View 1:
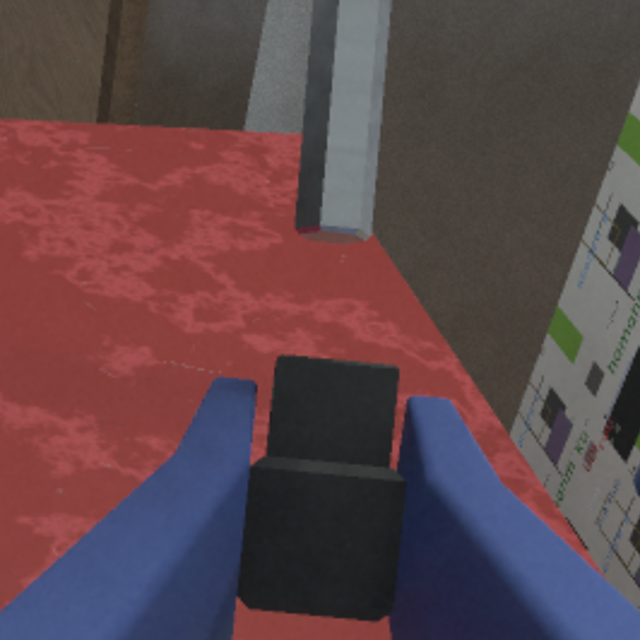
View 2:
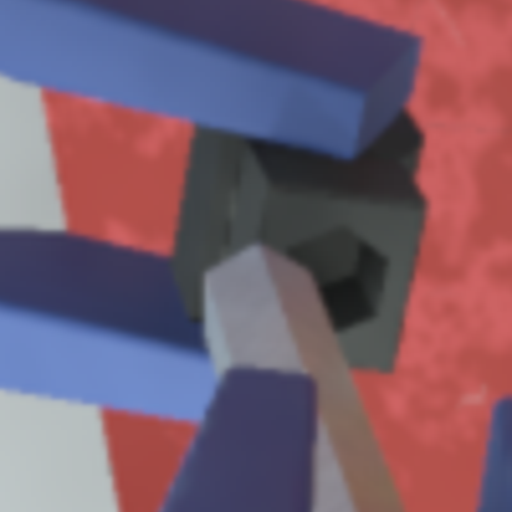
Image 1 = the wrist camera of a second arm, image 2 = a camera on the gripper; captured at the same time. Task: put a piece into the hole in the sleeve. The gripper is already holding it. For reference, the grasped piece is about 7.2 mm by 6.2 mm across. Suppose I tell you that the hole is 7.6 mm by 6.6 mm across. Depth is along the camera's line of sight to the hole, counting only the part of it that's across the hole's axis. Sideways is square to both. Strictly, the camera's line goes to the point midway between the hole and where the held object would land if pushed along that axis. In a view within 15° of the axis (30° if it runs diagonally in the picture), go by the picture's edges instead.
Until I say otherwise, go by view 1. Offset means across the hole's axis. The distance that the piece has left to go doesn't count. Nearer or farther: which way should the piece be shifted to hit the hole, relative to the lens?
Farther
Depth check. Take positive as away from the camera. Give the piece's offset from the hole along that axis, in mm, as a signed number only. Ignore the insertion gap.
-7.0
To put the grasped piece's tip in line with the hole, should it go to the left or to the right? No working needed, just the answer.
Right
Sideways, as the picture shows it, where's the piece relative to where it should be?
Too far left
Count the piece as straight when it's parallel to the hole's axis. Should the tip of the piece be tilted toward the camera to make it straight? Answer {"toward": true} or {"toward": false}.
{"toward": true}
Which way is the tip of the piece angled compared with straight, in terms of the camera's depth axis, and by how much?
Away from the camera, 2°
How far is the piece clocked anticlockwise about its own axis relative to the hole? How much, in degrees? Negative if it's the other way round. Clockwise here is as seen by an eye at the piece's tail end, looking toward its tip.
8
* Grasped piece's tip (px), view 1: [332, 237]
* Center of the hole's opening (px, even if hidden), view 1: [334, 366]
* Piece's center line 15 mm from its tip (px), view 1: [346, 70]
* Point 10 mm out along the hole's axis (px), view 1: [345, 262]
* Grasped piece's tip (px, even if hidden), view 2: [255, 299]
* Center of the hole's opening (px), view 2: [333, 282]
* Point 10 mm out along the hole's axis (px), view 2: [360, 336]
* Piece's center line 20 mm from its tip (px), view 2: [294, 413]
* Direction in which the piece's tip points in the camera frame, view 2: [-0.06, -0.46, 0.88]
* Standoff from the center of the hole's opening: 10.7 mm
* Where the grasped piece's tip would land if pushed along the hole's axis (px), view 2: [231, 242]
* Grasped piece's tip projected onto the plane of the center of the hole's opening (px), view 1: [320, 354]
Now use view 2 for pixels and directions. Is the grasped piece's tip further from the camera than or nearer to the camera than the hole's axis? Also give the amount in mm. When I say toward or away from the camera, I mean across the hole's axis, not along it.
5.4 mm nearer
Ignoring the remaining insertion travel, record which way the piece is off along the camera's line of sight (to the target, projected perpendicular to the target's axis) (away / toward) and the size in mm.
Toward, 5.4 mm
